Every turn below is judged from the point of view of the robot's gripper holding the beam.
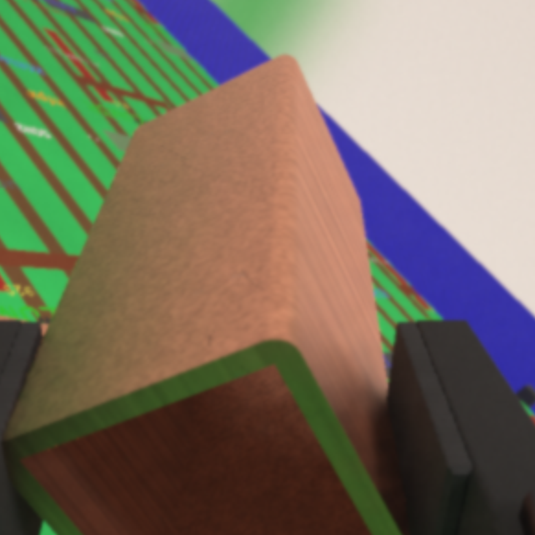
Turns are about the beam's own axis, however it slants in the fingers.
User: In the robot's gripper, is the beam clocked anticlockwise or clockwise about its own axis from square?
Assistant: Anticlockwise
